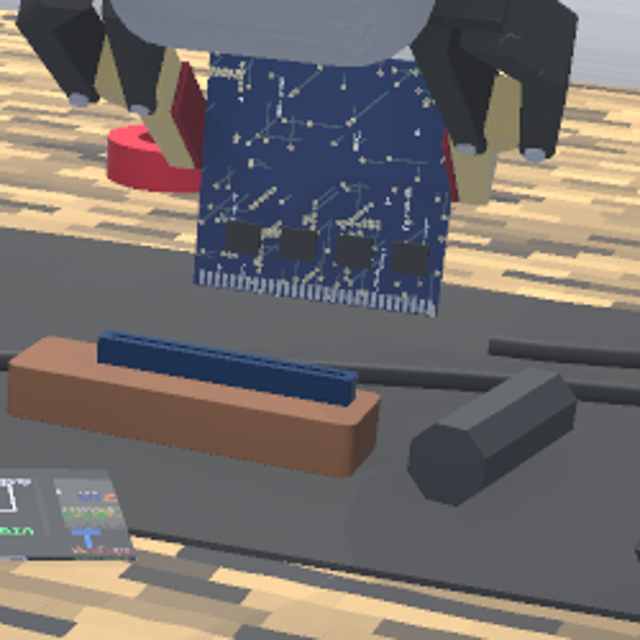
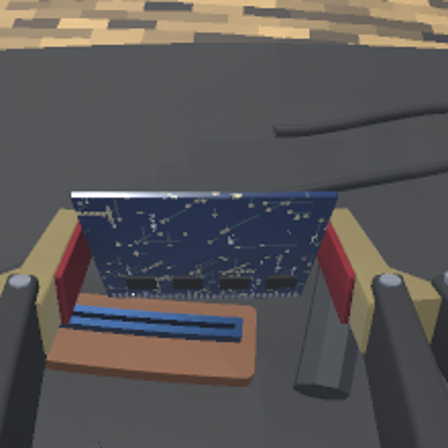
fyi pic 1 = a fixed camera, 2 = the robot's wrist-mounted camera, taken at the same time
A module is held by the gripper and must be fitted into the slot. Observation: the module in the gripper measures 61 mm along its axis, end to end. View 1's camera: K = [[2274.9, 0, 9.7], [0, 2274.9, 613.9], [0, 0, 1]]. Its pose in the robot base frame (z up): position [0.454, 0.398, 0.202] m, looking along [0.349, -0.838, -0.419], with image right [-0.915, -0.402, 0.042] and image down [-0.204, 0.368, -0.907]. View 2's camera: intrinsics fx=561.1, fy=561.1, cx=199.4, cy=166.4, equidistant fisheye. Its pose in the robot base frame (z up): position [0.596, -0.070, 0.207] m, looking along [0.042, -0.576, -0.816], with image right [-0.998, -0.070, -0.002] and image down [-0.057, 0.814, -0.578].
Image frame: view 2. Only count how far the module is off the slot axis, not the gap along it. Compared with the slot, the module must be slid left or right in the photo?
Left
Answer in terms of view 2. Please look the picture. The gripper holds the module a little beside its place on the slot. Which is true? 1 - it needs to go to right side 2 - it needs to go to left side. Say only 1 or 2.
2
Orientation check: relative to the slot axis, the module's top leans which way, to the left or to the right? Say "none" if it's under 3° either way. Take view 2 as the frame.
none
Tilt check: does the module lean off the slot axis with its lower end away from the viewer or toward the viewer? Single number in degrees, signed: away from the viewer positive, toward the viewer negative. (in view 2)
0
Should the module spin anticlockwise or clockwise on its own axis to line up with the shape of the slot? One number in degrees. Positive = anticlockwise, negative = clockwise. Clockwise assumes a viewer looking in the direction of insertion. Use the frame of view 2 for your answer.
-4
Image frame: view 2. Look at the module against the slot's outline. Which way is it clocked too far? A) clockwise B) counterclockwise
B
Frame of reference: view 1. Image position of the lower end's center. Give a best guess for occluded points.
[313, 299]
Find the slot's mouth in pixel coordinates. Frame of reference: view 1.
[226, 354]
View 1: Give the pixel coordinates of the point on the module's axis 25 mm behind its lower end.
[323, 201]
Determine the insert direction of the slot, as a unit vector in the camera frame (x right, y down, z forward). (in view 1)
[-0.04, 0.91, 0.42]
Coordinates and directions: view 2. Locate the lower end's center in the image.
[204, 296]
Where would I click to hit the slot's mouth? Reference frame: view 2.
[145, 320]
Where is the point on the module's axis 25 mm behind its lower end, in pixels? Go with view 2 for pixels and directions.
[204, 263]
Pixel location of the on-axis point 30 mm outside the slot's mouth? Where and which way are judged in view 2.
[136, 287]
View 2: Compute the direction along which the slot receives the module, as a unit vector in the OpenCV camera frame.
[0.00, 0.58, 0.82]
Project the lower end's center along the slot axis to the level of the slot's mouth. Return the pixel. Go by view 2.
[204, 314]
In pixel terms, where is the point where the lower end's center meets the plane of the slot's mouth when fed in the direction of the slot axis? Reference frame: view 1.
[307, 363]
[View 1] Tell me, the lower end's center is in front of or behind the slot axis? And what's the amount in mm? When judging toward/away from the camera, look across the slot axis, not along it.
1.8 mm in front
